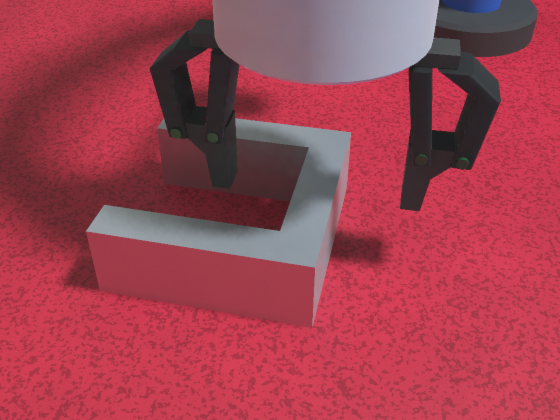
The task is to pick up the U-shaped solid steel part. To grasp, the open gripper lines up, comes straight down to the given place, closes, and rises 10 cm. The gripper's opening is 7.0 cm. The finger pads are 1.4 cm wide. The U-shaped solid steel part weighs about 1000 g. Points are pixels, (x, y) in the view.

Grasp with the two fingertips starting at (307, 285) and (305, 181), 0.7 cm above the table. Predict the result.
A finger hits the U-shaped solid steel part on the way in.
